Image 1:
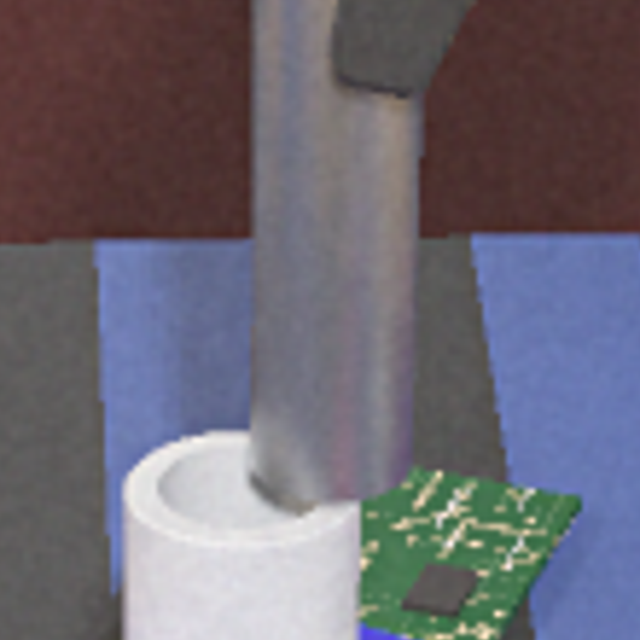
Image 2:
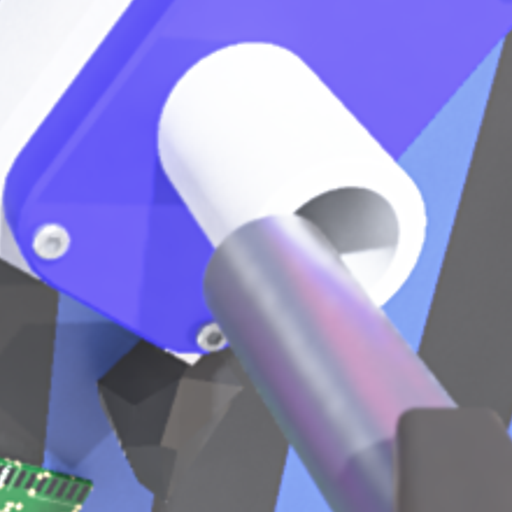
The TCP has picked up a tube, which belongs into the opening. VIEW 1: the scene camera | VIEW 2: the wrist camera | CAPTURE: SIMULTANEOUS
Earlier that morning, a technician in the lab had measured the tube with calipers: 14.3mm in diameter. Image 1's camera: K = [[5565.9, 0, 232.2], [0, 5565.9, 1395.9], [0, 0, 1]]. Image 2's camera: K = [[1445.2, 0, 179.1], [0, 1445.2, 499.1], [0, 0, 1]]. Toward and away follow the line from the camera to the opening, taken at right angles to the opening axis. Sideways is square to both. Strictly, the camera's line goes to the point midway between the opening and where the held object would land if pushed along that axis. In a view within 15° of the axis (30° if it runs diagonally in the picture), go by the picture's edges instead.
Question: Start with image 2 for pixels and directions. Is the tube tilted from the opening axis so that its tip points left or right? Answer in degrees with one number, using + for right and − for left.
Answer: 0
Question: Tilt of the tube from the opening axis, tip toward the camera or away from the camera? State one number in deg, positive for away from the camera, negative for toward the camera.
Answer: 0
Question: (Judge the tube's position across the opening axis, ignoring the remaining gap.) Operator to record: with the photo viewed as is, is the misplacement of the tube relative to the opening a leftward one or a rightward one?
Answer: Leftward
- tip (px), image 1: (331, 462)
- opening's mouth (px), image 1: (242, 486)
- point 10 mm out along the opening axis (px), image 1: (243, 384)
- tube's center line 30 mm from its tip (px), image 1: (336, 149)
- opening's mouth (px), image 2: (335, 249)
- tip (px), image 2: (266, 275)
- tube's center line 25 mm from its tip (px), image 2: (363, 414)
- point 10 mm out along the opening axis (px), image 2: (373, 299)
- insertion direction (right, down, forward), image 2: [-0.31, -0.62, 0.72]
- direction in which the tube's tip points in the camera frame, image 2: [-0.31, -0.62, 0.72]
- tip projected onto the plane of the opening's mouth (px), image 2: (263, 269)
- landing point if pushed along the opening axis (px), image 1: (331, 474)
